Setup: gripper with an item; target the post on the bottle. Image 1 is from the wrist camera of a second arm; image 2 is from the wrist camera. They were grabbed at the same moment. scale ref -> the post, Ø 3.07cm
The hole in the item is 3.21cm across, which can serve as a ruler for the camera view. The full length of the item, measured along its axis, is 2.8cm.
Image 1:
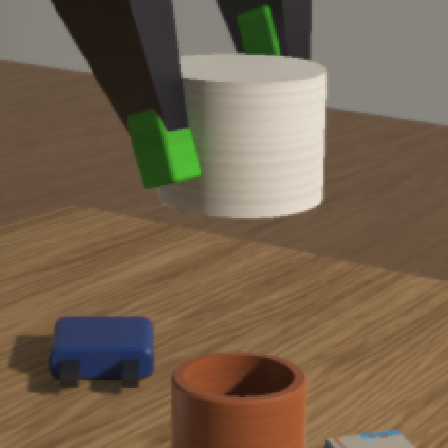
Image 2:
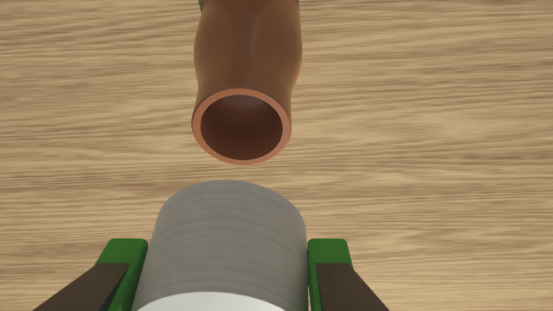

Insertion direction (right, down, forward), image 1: [-0.05, 0.94, 0.34]
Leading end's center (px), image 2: (231, 232)
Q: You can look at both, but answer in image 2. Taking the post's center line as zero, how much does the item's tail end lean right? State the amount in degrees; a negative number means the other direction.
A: -1
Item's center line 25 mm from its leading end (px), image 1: (241, 79)
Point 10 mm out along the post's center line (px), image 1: (240, 333)
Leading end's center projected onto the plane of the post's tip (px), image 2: (241, 126)
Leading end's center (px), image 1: (240, 196)
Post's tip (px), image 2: (241, 129)
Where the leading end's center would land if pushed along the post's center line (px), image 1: (236, 374)
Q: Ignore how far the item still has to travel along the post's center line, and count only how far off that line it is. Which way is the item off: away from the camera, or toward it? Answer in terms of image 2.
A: toward
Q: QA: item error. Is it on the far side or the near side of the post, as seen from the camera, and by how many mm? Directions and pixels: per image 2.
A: Near side, 1 mm
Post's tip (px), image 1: (239, 375)
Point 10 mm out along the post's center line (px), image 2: (239, 150)
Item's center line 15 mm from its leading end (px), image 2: (225, 287)
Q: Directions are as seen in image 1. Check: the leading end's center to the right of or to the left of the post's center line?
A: Left
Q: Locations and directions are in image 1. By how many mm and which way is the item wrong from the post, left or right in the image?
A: 1 mm left
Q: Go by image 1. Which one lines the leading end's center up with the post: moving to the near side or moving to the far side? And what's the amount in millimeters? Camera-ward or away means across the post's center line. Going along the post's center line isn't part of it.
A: Near side, 1 mm
